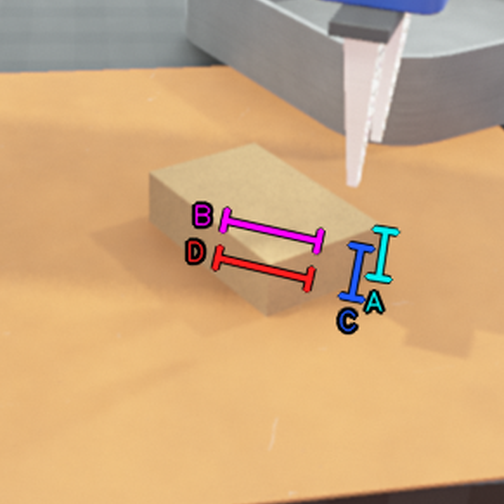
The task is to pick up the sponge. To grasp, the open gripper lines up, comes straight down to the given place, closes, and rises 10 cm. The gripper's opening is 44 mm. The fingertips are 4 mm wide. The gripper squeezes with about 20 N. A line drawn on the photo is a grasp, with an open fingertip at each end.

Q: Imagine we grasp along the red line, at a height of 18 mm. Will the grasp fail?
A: Yes
